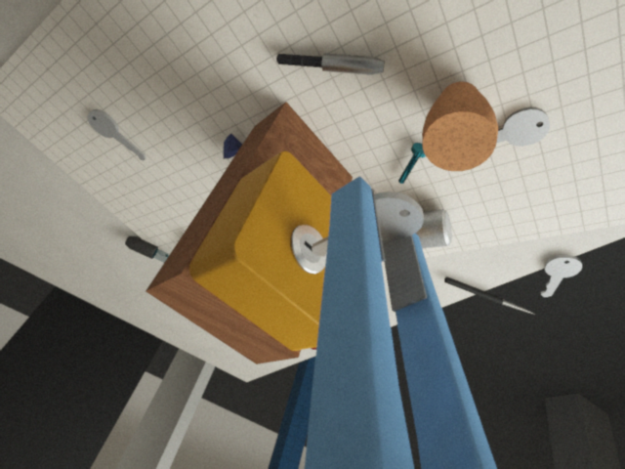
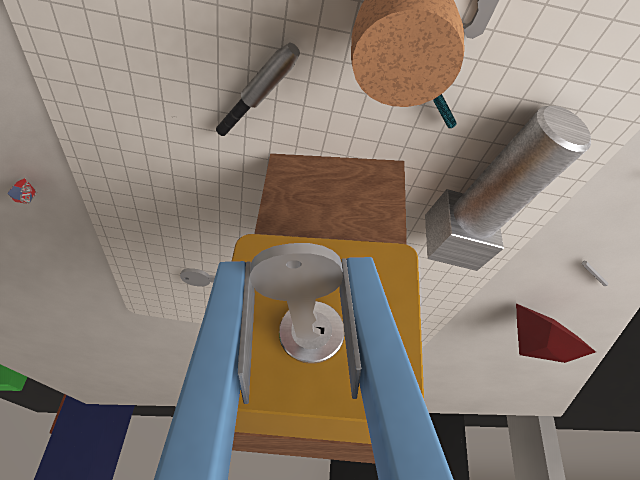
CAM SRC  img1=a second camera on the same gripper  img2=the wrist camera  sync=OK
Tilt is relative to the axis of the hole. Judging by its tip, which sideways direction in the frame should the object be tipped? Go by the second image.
Left
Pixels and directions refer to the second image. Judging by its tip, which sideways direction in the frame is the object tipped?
Right
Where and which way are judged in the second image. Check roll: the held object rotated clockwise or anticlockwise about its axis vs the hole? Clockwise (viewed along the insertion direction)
anticlockwise
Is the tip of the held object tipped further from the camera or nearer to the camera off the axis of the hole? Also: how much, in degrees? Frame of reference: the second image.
nearer, 1°
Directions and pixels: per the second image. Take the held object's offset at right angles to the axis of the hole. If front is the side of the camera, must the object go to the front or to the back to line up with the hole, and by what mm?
To the back, 4.4 mm.
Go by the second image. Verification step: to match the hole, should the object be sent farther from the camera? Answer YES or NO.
YES
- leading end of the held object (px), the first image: [314, 252]
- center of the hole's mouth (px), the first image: [310, 248]
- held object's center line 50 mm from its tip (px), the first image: [404, 210]
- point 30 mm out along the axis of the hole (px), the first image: [360, 227]
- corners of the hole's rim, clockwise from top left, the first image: [305, 240], [317, 251], [316, 256], [303, 244]
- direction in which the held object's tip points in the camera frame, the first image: [-0.68, 0.35, 0.64]
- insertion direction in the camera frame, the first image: [-0.72, 0.31, 0.62]
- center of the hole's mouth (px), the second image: [311, 329]
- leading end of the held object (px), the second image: [309, 336]
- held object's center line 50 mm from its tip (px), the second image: [293, 259]
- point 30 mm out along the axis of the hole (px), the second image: [309, 290]
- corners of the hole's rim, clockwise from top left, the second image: [299, 325], [324, 327], [324, 334], [298, 332]
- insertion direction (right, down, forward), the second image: [0.01, 0.56, 0.83]
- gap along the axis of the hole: 4.3 mm
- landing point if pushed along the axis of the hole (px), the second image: [310, 341]
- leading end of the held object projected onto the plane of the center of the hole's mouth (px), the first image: [308, 255]
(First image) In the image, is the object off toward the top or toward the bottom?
Bottom
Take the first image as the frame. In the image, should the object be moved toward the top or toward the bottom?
Top
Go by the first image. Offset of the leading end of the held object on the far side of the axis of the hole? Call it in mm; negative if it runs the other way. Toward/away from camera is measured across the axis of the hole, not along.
-3.7
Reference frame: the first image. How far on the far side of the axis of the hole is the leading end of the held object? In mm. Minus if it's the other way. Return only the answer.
-3.7
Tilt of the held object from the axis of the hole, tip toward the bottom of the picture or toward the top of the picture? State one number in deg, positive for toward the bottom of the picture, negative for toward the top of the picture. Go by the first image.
3
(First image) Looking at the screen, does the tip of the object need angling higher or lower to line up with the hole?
Higher
